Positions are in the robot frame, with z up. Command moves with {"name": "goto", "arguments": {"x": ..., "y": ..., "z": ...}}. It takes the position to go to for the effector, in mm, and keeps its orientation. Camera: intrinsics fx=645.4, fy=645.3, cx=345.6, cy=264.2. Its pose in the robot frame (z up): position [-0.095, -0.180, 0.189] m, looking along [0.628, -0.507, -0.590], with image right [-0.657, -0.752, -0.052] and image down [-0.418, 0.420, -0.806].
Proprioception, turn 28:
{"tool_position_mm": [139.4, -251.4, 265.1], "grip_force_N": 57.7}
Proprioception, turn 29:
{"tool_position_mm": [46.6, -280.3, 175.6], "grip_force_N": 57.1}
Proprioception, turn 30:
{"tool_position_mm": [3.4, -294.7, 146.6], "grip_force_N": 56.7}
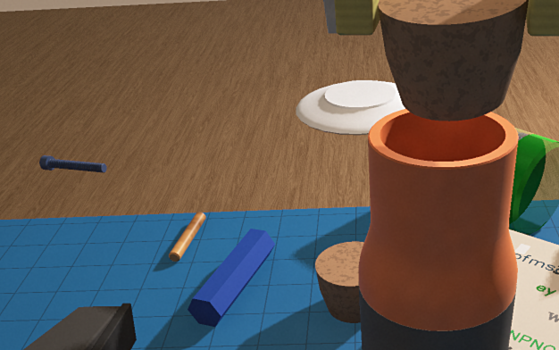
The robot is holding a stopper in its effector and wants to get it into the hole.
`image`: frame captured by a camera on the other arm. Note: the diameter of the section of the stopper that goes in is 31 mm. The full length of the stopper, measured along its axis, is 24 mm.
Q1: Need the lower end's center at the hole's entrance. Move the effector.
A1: {"name": "goto", "arguments": {"x": 5.5, "y": -293.7, "z": 136.4}}
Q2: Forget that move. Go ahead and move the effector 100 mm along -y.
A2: {"name": "goto", "arguments": {"x": 3.4, "y": -394.7, "z": 146.6}}
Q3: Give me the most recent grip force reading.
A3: 56.7 N
